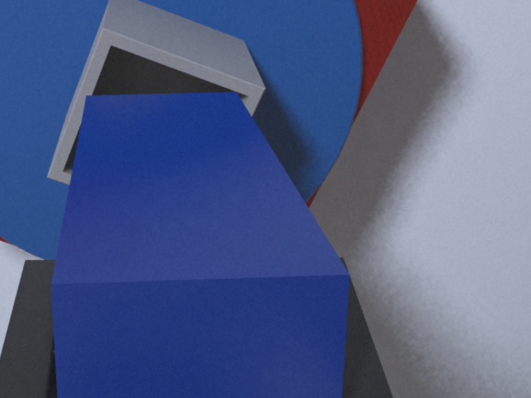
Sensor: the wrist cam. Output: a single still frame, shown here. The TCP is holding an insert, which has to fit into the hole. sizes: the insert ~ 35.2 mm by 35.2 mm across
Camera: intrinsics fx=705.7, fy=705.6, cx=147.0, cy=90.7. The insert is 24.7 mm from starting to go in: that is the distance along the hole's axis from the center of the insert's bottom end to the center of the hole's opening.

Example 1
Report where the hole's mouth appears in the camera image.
x=153, y=134
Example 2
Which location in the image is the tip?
x=162, y=164
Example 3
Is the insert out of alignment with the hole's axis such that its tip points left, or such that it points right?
Left
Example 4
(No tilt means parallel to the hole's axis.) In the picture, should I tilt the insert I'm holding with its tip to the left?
No
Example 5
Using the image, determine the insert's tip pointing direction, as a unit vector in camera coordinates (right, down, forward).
[-0.04, -0.25, 0.97]
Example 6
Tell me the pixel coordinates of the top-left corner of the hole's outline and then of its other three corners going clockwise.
x=110, y=45, x=248, y=96, x=192, y=216, x=62, y=171
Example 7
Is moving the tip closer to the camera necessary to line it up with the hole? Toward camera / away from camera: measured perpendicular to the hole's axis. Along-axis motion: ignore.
No
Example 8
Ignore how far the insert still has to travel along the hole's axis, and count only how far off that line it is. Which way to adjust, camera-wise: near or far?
Far.
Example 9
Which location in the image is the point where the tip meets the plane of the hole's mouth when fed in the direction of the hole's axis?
x=161, y=125
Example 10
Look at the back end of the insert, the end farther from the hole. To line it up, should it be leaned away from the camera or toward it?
Away
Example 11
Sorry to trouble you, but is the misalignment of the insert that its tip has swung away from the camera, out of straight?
Yes
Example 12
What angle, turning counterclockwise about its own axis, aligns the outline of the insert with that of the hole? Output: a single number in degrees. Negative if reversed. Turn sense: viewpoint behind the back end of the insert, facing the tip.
-22
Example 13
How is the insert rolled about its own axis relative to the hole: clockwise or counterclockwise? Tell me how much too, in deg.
Counterclockwise, 22°
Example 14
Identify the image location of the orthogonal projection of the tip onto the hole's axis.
x=153, y=174
